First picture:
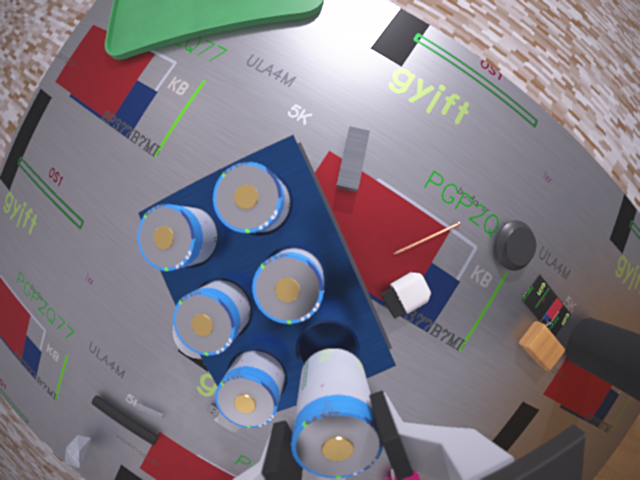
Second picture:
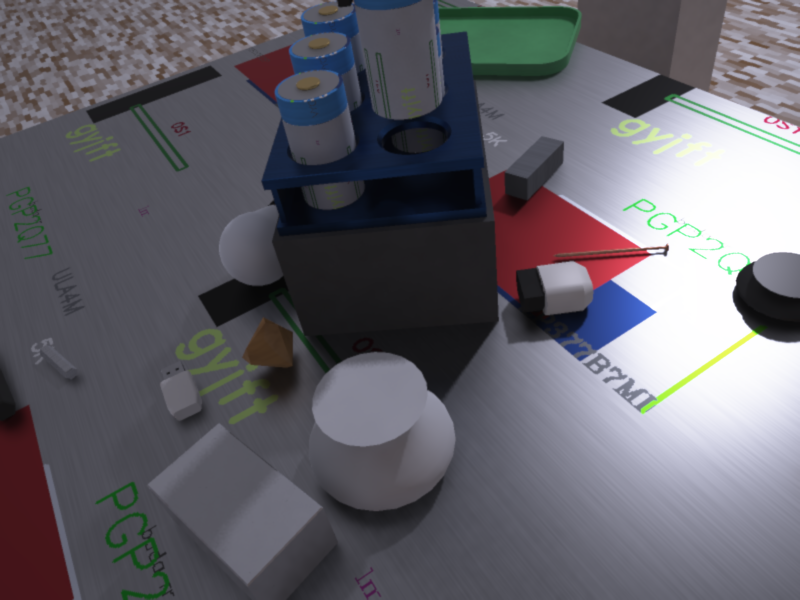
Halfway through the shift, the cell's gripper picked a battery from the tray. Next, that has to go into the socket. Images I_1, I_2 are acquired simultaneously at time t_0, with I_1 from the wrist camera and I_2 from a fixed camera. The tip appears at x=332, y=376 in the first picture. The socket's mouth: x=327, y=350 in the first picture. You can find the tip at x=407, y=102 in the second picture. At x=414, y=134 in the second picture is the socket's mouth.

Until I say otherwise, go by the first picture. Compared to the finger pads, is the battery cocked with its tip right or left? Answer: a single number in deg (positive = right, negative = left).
0
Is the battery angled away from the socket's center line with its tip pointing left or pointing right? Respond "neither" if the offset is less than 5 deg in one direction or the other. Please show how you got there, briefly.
Tip at x=332, y=376
50 mm back along its center line: x=336, y=431
If it were straight, that would be at x=336, y=431
The difference has a component of 0.0 px left
At about 2.61 px/mm, that's 0.0 / 2.61 = 0.0 mm
Its back end leans asin(0.0 / 50) = 0° that way
Answer: neither
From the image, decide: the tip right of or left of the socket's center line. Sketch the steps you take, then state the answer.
Tip at x=332, y=376, socket at x=327, y=350
Gap along the axis ≈ 21.3 mm
Pushed straight in, it lands at x=331, y=361
Its miss has a component of 3.6 px right
Scale that way ≈ 1.72 px/mm
Offset = 3.6 / 1.72 = 2.1 mm
Answer: Right
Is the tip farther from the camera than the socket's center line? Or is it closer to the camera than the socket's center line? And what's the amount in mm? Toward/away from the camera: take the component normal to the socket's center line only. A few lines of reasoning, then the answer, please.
The first picture: tip at x=332, y=376, socket at x=327, y=350
The second picture: tip at x=407, y=102, socket at x=414, y=134
Let g be the gap along the axis, d the offset away from the first picture's camera, and s the offset to the right in the first picture
s ≈ 2.1 mm
In the first picture it looks 14.4 mm out along the axis: 0.37 g + 0.93 d - 0.01 s = 14.4
In the second picture it looks 15.0 mm out along the axis: 0.87 g - 0.44 d - 0.21 s = 15.0
Solving: g = 21.3 mm, d = 7.0 mm
Answer: Farther, 7.0 mm
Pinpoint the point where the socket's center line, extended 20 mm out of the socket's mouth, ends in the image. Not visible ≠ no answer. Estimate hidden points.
x=328, y=364
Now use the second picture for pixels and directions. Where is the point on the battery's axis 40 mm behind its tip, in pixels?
x=395, y=15
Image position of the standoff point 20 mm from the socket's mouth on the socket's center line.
x=409, y=97
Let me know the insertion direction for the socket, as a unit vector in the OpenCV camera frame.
[0.13, 0.72, 0.69]
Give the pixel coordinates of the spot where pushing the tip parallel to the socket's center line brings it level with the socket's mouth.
x=412, y=142
